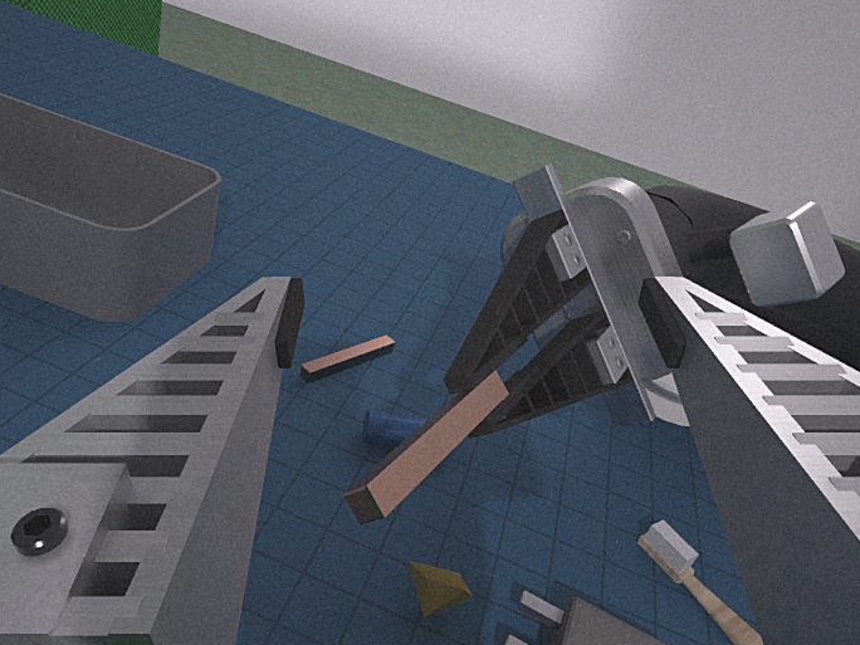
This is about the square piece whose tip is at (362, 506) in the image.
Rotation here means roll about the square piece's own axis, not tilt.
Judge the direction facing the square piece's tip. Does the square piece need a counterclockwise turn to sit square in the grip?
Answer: no

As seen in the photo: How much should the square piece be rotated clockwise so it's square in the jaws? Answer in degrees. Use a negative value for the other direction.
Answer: 7

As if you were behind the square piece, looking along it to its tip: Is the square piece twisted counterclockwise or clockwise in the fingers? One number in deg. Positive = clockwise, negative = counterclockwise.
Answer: 7

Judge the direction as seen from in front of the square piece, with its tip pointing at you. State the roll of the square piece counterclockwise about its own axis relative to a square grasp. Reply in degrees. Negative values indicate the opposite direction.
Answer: 7
